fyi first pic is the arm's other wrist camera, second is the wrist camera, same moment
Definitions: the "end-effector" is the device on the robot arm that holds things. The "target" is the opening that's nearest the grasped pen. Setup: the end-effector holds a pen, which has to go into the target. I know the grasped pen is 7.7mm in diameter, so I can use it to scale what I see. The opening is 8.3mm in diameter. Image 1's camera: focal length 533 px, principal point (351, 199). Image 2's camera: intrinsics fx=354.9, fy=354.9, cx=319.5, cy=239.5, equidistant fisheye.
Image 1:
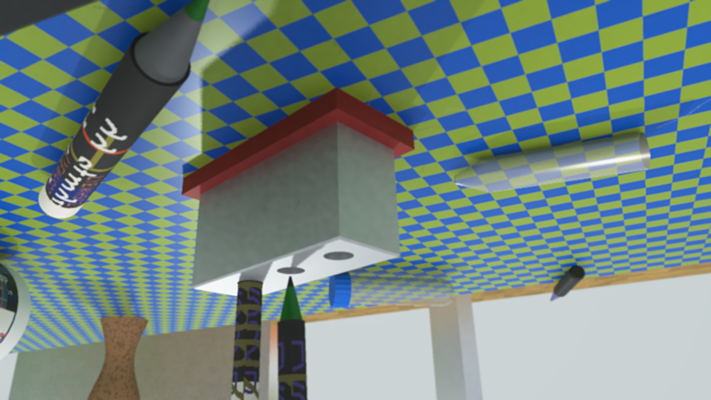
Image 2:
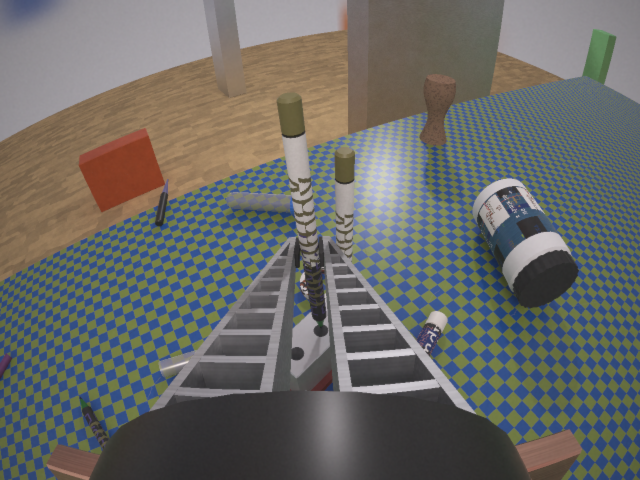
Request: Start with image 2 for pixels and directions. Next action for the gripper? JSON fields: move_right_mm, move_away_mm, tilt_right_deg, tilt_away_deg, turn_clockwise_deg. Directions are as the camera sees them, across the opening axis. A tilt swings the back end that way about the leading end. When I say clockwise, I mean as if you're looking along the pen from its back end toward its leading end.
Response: {"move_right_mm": -0.2, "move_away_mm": -0.8, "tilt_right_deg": 2, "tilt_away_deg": 0, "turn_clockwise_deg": 0}
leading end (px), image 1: (290, 276)
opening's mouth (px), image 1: (290, 270)
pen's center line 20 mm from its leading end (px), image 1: (291, 347)
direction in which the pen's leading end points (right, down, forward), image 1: [-0.06, -0.92, 0.38]
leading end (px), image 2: (321, 327)
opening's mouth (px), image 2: (320, 330)
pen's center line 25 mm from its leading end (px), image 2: (317, 302)
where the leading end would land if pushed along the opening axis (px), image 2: (321, 329)
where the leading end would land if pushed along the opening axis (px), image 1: (290, 271)
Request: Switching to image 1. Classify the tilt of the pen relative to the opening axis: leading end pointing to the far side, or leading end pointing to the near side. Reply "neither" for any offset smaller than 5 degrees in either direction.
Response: neither
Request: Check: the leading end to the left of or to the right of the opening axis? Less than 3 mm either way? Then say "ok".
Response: ok
